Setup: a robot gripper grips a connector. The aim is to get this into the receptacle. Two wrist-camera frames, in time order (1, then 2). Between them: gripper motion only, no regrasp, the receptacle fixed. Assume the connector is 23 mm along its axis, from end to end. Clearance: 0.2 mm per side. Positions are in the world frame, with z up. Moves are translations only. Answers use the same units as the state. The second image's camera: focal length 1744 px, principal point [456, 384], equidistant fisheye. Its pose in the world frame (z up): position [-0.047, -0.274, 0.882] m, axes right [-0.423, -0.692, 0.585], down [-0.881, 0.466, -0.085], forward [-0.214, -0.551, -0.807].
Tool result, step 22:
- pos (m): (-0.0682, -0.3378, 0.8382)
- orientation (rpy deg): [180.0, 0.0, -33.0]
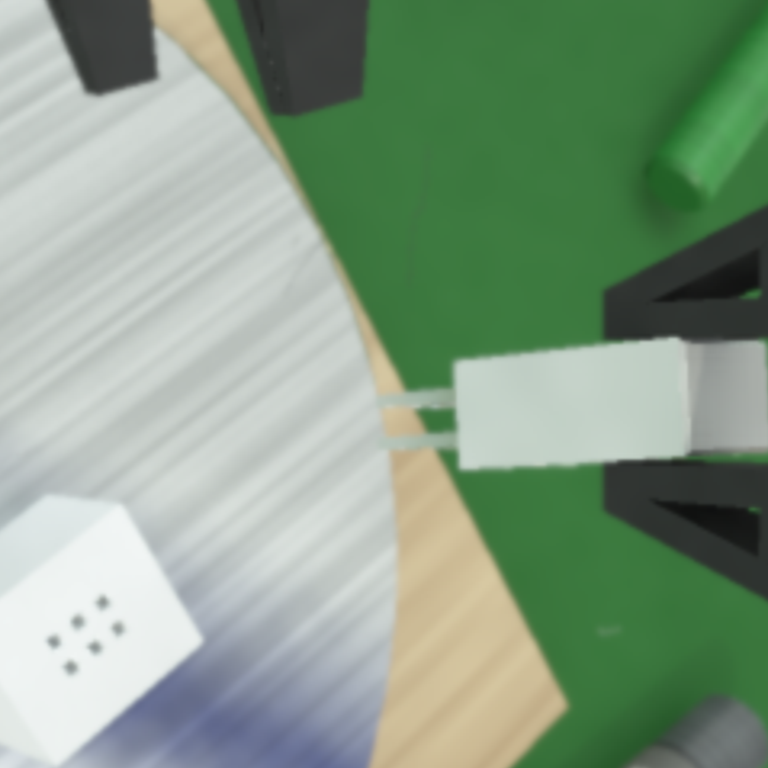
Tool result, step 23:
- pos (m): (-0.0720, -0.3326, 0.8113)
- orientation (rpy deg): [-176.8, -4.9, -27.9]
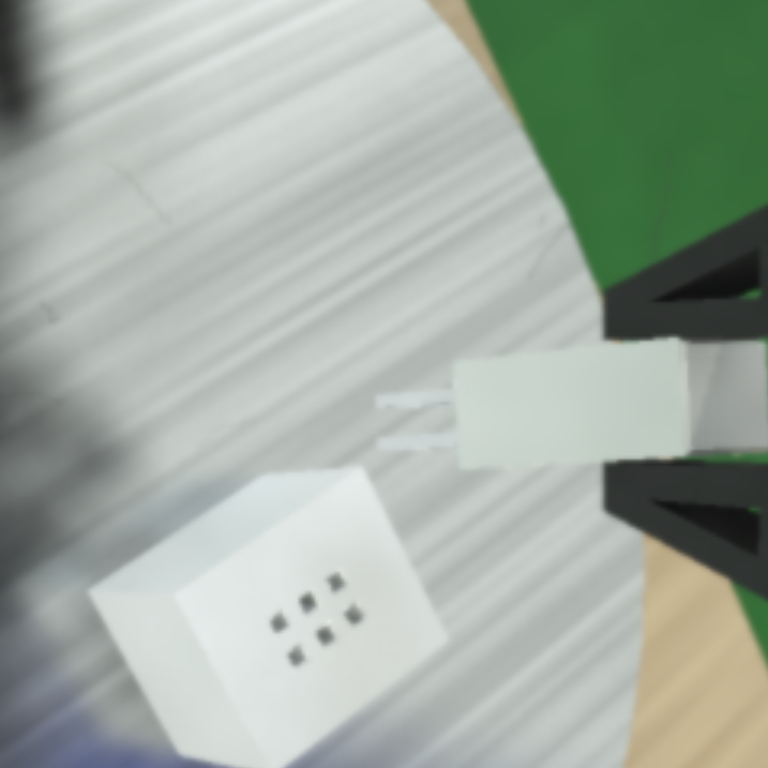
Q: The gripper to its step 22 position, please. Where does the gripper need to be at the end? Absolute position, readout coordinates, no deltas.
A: (-0.0682, -0.3378, 0.8382)
